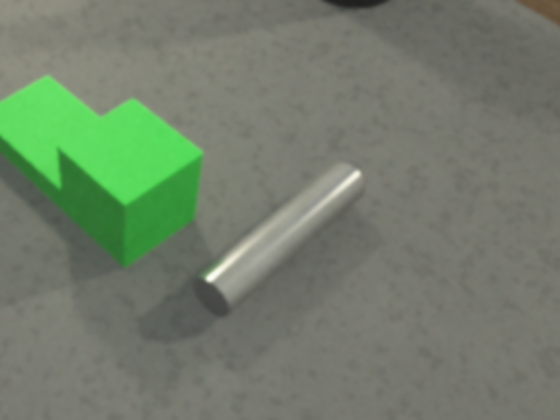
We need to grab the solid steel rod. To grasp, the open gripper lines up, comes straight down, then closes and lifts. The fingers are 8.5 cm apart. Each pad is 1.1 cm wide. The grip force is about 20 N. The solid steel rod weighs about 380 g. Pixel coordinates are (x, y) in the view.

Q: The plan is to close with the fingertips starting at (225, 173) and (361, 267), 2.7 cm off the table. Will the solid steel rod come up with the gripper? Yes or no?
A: No
